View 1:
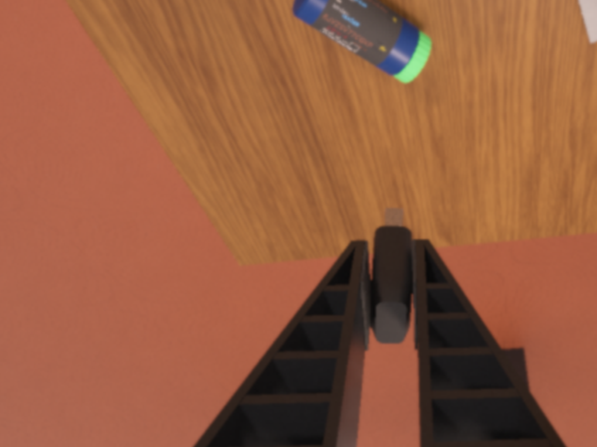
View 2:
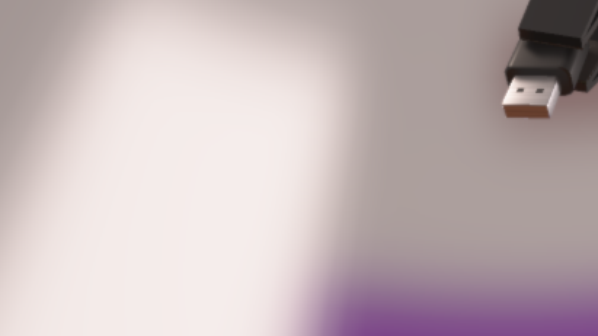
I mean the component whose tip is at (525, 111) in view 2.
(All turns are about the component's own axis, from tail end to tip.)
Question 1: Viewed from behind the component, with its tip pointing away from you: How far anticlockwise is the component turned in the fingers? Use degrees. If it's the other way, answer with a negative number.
-4
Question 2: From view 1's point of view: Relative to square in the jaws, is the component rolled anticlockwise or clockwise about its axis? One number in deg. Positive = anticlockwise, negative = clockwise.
-4
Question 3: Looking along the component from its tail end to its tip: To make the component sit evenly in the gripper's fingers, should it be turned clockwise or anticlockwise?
Anticlockwise
